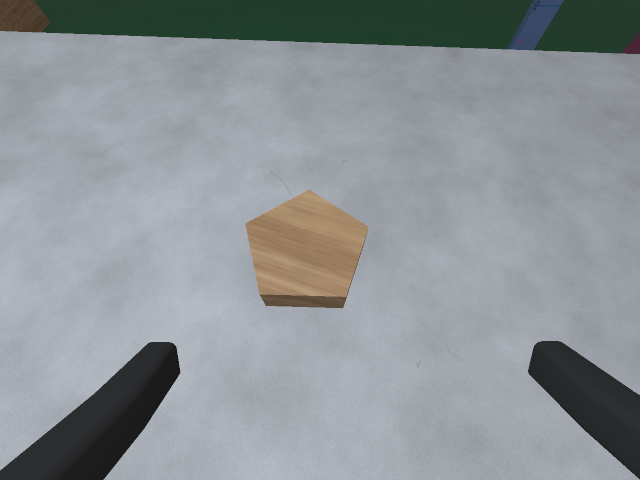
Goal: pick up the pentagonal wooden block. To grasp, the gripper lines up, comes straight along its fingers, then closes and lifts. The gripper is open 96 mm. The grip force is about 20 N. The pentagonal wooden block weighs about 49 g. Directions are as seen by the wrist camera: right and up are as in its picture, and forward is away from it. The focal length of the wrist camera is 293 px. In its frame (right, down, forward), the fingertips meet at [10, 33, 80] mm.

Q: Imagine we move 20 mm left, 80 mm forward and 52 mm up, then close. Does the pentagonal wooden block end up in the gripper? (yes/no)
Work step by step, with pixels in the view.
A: Open fingertips: [212, 204] and [388, 204]
Their height above the table: 43 mm
Way in: clear.
Between the pads: nothing. They close 24 mm to the side of it.
Answer: no

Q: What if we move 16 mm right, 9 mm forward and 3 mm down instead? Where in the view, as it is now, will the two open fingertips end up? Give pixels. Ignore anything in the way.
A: [245, 359] and [562, 358]

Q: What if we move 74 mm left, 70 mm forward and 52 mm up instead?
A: [99, 201] and [288, 201]

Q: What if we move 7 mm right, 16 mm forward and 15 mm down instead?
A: [224, 385] and [518, 385]

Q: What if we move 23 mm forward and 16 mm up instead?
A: [209, 288] and [484, 288]

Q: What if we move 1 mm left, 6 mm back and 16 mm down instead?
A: [165, 432] and [544, 430]

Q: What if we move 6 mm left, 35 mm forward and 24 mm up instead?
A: [207, 262] and [452, 262]

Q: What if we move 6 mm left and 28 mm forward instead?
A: [198, 328] and [459, 328]
